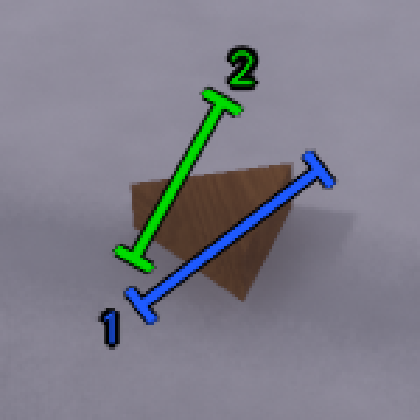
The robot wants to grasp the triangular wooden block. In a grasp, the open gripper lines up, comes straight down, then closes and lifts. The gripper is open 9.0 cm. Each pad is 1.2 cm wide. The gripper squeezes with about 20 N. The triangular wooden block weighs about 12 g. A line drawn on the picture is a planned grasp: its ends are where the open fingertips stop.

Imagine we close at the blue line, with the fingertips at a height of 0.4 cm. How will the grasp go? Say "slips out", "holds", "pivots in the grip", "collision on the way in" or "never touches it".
holds
